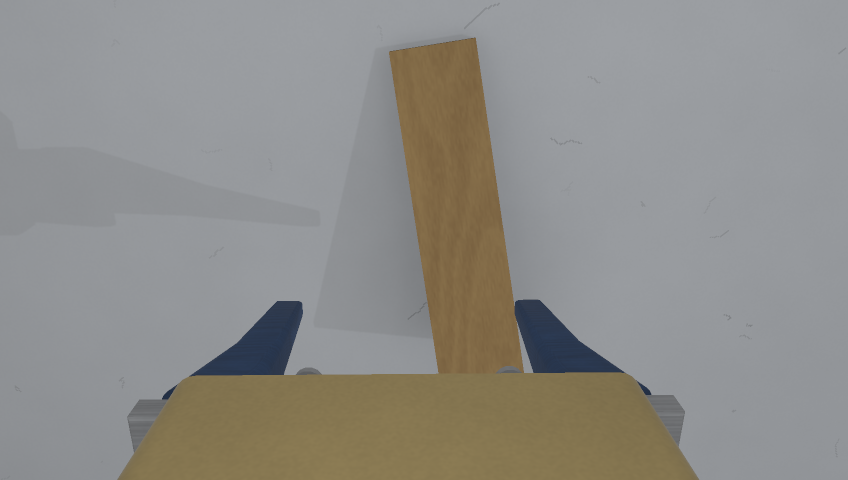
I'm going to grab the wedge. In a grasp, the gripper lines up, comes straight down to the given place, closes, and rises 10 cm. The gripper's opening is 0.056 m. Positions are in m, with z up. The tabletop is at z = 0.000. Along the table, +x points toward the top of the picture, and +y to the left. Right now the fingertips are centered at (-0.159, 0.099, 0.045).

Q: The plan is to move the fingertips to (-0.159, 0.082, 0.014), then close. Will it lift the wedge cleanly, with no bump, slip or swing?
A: Yes

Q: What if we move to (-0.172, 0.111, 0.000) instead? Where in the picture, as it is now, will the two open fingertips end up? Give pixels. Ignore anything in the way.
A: (290, 286) and (454, 285)

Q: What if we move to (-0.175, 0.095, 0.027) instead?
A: (328, 330) and (514, 329)

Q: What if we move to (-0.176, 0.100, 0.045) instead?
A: (303, 367) and (508, 365)

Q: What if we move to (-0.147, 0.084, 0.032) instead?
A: (360, 248) and (561, 248)

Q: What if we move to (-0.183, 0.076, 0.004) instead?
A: (394, 318) and (557, 317)
